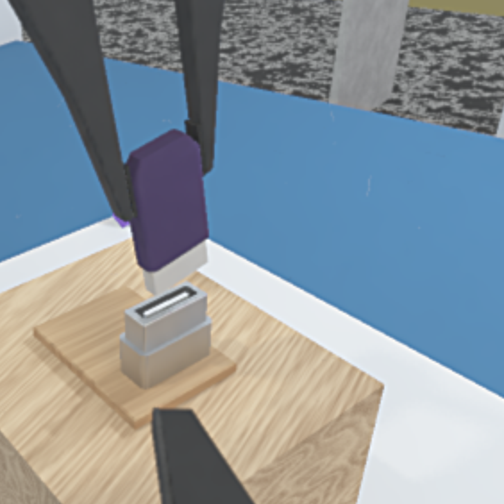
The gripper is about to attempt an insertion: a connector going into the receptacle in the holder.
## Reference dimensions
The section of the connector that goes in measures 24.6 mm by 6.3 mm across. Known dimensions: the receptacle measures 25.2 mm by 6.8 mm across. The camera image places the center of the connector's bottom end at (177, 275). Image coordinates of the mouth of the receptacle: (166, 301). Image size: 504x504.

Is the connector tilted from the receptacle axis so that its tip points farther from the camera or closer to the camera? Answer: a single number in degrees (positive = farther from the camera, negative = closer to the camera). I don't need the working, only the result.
6.4

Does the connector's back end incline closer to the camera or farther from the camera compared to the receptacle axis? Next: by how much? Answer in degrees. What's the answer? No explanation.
closer, 6.4°

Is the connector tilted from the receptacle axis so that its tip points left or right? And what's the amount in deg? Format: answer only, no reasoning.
right, 7.6°

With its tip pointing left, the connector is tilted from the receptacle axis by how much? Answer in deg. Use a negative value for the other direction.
-7.6

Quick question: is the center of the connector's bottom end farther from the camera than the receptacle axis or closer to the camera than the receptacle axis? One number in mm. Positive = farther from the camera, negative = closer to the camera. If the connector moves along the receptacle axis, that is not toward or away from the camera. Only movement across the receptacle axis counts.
-0.8
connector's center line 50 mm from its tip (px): (158, 150)
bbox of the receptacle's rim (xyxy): [133, 285, 199, 319]
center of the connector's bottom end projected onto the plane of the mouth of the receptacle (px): (176, 303)
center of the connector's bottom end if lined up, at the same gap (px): (166, 274)
